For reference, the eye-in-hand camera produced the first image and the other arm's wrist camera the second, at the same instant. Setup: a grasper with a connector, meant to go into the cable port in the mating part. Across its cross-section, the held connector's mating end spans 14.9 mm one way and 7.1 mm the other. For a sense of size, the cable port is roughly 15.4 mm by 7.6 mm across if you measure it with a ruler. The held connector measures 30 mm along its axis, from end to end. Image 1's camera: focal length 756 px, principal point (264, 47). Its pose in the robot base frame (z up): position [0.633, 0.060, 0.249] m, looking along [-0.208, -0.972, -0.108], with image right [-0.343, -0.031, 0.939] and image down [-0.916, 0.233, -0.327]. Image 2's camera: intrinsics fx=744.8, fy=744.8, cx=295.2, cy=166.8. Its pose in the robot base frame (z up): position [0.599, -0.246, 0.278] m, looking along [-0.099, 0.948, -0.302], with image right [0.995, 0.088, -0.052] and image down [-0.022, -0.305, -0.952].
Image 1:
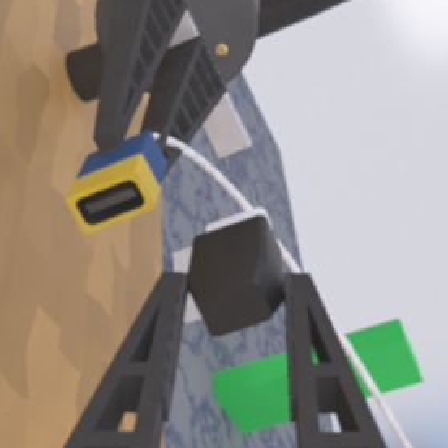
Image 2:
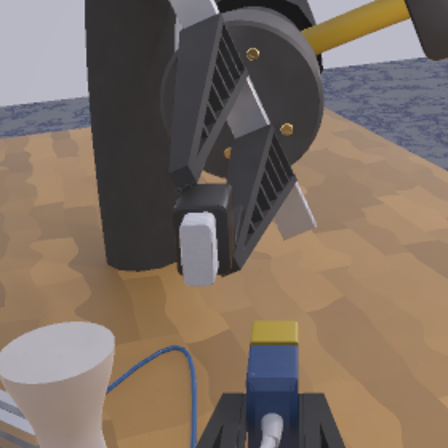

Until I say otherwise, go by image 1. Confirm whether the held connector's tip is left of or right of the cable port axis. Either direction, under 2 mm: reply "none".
right
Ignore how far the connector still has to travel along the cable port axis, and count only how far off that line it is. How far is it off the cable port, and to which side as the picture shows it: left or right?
29.9 mm to the right
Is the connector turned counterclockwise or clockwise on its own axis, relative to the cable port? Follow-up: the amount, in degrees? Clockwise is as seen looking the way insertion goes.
clockwise, 2.1°
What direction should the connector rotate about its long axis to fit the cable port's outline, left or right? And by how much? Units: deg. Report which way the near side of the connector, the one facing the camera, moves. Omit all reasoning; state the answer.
left, 2.1°
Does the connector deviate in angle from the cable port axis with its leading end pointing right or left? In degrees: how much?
0.0°
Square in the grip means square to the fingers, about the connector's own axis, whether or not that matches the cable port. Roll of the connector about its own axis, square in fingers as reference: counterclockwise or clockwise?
counterclockwise
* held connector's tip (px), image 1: (238, 228)
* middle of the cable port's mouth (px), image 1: (110, 202)
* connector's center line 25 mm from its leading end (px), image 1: (235, 295)
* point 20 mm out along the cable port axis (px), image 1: (91, 252)
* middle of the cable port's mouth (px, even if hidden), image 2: (275, 356)
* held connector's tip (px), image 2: (197, 256)
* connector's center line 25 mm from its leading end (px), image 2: (209, 214)
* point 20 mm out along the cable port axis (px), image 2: (277, 313)
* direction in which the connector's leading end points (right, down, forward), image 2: [0.00, 0.31, -0.95]
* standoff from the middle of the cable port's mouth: 1.0 mm
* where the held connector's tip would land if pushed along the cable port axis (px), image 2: (196, 258)
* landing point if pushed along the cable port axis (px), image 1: (238, 225)
